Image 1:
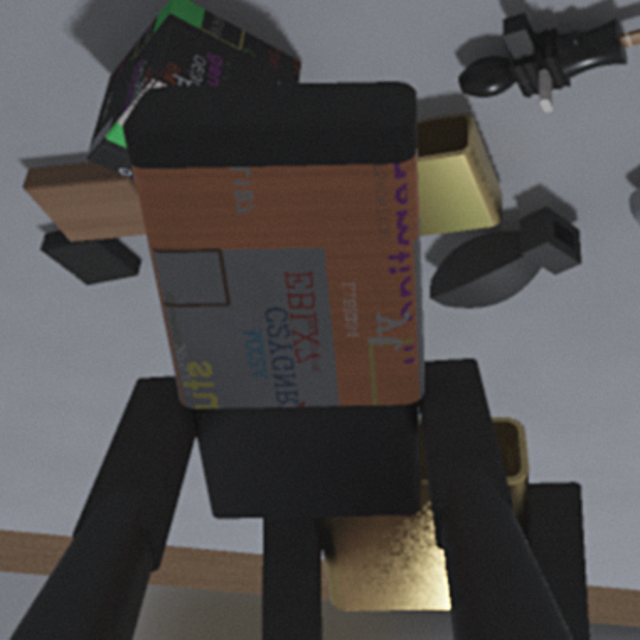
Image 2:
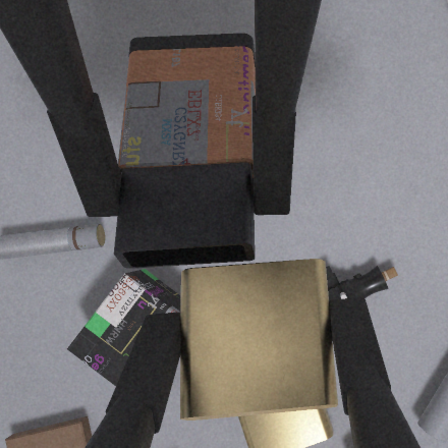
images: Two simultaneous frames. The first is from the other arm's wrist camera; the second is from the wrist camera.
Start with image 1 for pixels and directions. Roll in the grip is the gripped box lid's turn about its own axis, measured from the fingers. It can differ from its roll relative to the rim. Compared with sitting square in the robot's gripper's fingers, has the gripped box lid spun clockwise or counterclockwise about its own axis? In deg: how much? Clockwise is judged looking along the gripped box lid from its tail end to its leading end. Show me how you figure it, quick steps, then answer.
Across its leading end, its midline runs from (311, 454) to (527, 447)
Square in the fingers, that would run from (311, 454) to (527, 447)
So it's rolled about 0°
Final answer: 0°
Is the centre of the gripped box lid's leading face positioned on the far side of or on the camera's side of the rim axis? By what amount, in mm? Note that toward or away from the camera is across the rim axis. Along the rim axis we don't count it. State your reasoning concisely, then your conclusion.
Image 1: leading end at (419, 450), rim at (318, 491)
Image 2: leading end at (255, 270), rim at (186, 256)
Let g be the gap along the axis, d the offset away from image 1's camera, and s the offset to the right in image 1
s ≈ 16.6 mm
In image 1 it looks -3.9 mm out along the axis: 0.71 g - 0.71 d + 0.05 s = -3.9
In image 2 it looks 3.4 mm out along the axis: 0.92 g + 0.39 d - 0.04 s = 3.4
Solving: g = 1.1 mm, d = 7.8 mm
Final answer: Far side, 7.8 mm
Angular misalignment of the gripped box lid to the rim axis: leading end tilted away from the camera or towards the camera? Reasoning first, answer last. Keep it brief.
Leading end at (419, 450)
30 mm back along its center line: (426, 559)
If it were straight, that would be at (424, 573)
The difference has a component of 13.1 px away from the camera
At about 4.42 px/mm, that's 13.1 / 4.42 = 3.0 mm
Its tail end leans asin(3.0 / 30) = 6° that way, so its leading end points towards the camera
Final answer: Towards
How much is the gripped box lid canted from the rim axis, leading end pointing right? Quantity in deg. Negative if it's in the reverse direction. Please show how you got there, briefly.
Leading end at (419, 450)
30 mm back along its center line: (426, 559)
If it were straight, that would be at (424, 573)
The difference has a component of 4.0 px right
At about 5.45 px/mm, that's 4.0 / 5.45 = 0.7 mm
Its tail end leans asin(0.7 / 30) = 1° that way, so its leading end points left
Final answer: -1
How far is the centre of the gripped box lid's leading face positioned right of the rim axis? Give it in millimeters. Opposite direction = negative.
16.6
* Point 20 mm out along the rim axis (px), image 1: (329, 577)
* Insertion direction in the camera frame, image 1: [-0.02, -0.86, -0.51]
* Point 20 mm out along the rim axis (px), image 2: (183, 338)
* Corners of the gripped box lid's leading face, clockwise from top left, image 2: (178, 268), (325, 257), (324, 273), (189, 283)
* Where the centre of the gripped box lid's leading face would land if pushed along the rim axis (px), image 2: (255, 267)
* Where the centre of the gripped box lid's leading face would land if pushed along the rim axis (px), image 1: (419, 446)
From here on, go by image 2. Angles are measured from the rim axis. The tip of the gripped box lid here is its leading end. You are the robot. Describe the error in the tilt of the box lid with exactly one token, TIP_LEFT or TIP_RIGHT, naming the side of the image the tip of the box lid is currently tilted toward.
TIP_LEFT
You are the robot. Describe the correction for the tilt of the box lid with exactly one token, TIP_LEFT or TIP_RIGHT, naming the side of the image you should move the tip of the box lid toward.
TIP_RIGHT
